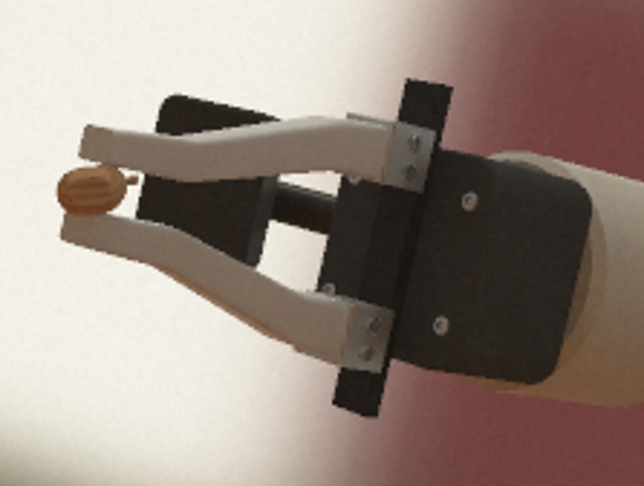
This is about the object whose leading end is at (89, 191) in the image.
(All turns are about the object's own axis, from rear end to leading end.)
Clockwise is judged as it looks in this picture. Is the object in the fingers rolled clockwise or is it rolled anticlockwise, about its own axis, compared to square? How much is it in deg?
18° anticlockwise
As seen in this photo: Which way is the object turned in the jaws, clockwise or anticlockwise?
anticlockwise
